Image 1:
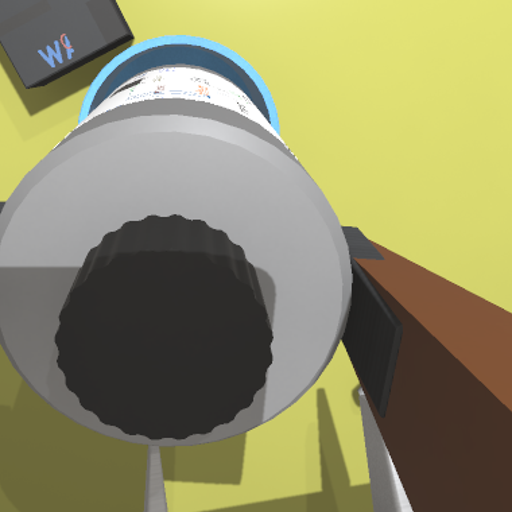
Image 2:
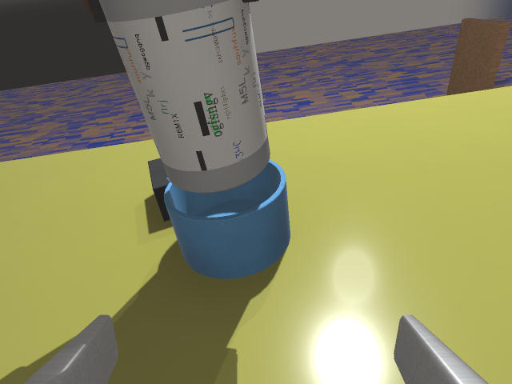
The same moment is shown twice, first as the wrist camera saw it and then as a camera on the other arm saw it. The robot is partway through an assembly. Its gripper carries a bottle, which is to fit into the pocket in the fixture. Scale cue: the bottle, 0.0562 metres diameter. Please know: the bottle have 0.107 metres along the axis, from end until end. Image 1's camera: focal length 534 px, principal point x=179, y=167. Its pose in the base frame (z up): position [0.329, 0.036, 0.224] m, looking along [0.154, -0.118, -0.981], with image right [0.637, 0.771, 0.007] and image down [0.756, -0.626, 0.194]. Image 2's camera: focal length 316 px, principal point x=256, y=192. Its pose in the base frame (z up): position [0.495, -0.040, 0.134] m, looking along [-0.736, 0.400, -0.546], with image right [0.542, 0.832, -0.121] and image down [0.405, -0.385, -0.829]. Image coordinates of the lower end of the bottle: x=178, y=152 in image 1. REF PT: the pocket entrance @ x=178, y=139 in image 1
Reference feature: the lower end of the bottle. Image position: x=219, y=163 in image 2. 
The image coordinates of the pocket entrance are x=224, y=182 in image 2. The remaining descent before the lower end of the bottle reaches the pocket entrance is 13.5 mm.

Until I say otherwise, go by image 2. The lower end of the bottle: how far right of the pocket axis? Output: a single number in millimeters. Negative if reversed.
-1
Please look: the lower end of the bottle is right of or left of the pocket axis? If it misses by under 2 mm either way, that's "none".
none
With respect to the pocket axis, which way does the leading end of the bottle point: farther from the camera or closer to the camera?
Farther
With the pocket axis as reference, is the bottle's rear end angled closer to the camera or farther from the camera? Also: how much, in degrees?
3.6° closer
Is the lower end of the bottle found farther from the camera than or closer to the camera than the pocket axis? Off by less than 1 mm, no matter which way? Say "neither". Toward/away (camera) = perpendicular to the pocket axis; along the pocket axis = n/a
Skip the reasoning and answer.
Closer
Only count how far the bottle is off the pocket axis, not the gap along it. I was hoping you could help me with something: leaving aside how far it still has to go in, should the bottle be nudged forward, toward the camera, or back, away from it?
back
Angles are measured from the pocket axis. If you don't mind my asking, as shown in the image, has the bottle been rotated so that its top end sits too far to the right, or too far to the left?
Its top end sits 2.5° too far to the left.
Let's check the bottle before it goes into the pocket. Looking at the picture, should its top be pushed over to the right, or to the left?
Right
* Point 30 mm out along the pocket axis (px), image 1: x=179, y=154
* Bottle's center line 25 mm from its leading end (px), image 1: x=177, y=173
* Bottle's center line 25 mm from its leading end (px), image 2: x=208, y=121
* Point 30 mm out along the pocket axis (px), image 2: x=214, y=133
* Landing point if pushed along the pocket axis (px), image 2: x=223, y=184
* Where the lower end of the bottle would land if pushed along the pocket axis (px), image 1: x=178, y=145
